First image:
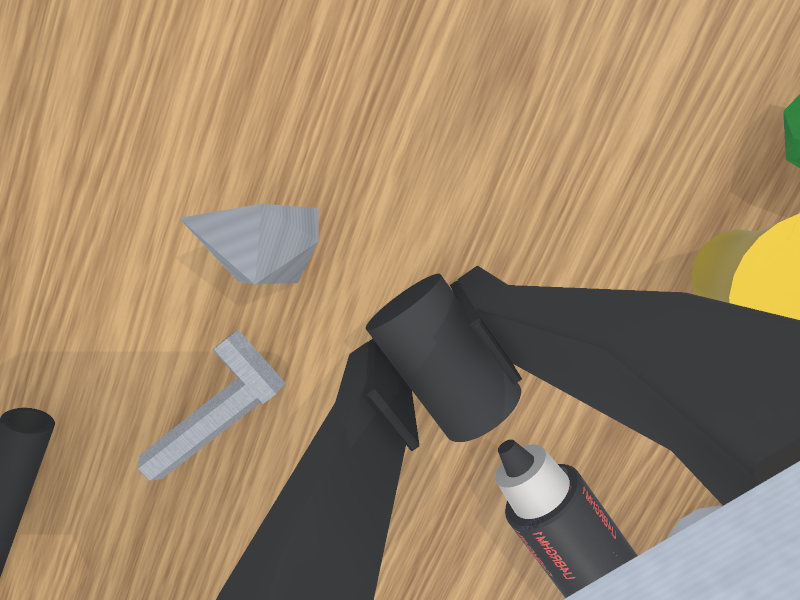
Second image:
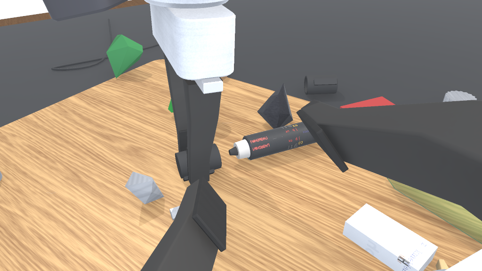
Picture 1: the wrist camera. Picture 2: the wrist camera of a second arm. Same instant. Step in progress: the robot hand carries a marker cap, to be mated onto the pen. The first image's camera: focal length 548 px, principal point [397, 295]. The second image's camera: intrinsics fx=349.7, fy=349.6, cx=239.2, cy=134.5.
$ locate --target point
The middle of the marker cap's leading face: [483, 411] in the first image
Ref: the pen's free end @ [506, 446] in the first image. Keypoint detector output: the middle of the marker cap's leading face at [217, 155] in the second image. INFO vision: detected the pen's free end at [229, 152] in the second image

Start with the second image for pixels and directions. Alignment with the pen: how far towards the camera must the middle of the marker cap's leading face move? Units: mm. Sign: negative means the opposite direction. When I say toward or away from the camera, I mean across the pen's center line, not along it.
0.6
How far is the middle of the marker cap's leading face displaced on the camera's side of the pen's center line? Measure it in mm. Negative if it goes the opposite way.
-0.6
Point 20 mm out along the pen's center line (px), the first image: [455, 376]
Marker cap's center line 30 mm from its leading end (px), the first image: [404, 303]
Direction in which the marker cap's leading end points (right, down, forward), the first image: [0.58, 0.80, 0.17]
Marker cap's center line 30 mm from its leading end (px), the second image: [179, 165]
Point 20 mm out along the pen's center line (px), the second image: [204, 159]
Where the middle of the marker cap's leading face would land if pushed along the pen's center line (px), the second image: [229, 152]
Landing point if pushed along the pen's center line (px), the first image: [507, 444]
